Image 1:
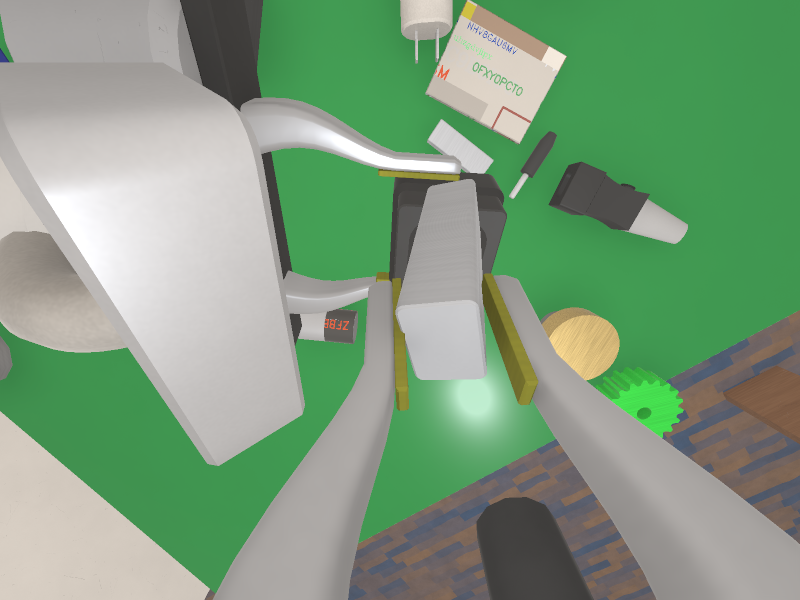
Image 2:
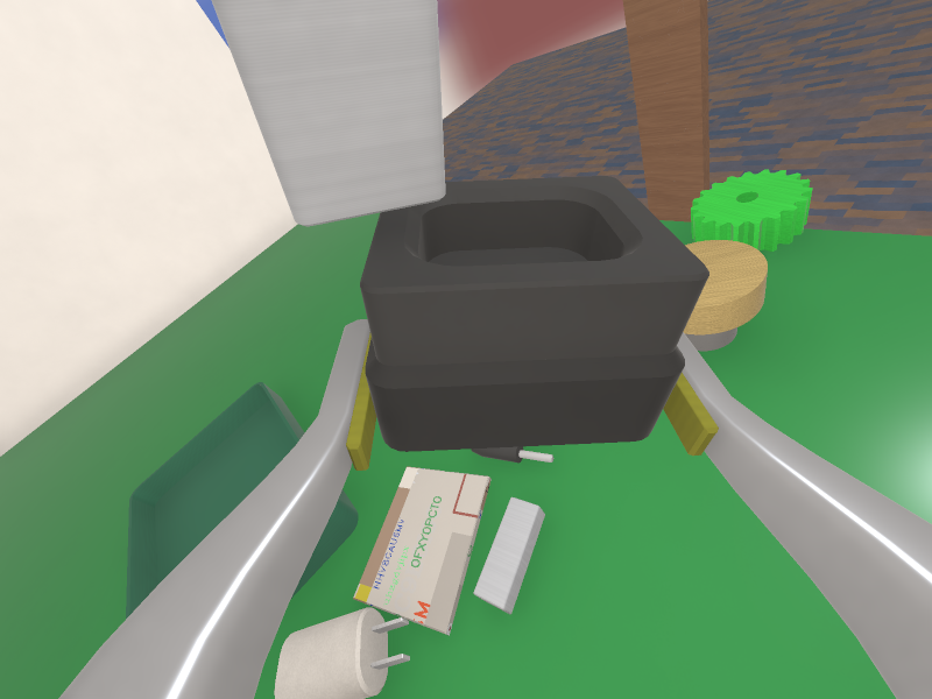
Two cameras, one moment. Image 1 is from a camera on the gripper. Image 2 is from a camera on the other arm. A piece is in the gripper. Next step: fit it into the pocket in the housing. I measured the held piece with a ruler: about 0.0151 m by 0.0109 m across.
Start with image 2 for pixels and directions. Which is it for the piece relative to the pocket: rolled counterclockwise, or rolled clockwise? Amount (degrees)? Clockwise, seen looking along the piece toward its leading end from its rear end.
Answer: Counterclockwise, 17.4 degrees

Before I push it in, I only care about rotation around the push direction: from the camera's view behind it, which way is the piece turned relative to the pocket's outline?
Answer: Counterclockwise

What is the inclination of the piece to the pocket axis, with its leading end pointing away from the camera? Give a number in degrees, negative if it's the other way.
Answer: 8.1

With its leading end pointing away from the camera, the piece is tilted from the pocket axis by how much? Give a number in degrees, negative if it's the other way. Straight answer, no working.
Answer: 8.1

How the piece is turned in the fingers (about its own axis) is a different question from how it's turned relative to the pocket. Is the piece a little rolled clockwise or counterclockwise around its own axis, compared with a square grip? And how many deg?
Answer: Counterclockwise, 11.8 degrees

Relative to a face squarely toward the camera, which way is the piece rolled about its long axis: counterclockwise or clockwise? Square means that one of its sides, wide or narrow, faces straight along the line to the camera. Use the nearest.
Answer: Counterclockwise

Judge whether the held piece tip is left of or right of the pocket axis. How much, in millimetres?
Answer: Left, 16 mm

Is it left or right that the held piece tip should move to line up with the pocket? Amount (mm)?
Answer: Right, 16 mm

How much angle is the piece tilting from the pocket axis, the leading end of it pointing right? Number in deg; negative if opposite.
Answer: -0.1
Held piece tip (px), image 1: (454, 213)
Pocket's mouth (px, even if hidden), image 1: (444, 262)
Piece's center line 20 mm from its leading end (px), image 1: (450, 256)
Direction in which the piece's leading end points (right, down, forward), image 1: [0.17, -0.64, 0.75]
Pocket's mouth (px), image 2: (515, 218)
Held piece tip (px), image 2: (365, 189)
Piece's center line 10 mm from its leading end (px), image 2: (342, 77)
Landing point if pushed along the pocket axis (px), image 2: (372, 225)
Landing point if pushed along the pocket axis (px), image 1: (453, 206)
